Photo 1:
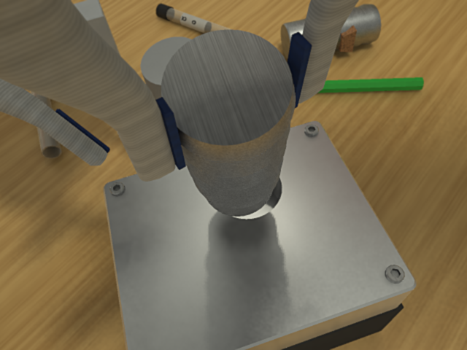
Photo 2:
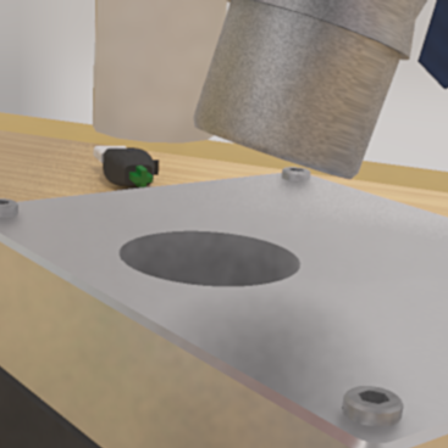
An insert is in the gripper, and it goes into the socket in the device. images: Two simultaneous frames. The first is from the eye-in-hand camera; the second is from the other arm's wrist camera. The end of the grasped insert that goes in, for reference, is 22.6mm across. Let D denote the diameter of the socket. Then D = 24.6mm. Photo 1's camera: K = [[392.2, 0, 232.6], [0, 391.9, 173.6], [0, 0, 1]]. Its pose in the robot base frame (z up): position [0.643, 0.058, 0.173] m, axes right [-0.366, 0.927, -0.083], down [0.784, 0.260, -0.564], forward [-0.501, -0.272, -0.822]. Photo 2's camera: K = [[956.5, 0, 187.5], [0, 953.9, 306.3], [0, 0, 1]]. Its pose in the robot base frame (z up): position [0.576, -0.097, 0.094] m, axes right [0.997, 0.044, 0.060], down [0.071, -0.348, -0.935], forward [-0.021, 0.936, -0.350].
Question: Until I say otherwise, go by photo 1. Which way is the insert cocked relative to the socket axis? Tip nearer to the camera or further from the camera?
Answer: Further

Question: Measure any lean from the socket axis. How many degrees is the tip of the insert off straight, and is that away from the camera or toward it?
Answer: 16°, away from the camera

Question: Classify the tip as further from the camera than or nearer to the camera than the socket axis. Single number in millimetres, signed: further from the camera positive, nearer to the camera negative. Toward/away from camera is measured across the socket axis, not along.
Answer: -6.6

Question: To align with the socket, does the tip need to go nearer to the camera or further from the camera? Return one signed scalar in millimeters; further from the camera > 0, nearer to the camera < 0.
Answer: 6.6

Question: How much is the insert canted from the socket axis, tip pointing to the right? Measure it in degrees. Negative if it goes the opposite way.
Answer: -1
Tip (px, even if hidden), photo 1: (237, 181)
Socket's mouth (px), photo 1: (247, 188)
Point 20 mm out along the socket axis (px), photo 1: (243, 153)
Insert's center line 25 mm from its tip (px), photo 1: (234, 153)
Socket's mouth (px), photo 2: (209, 256)
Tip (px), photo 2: (272, 152)
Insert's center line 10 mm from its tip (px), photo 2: (298, 77)
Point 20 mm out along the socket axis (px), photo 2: (220, 107)
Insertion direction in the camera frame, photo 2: [-0.06, 0.93, 0.35]
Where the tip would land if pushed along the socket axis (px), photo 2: (262, 259)
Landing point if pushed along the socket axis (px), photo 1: (240, 205)

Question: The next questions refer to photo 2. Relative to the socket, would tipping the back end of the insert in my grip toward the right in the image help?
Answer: No

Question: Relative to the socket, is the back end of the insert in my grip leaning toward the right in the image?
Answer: Yes
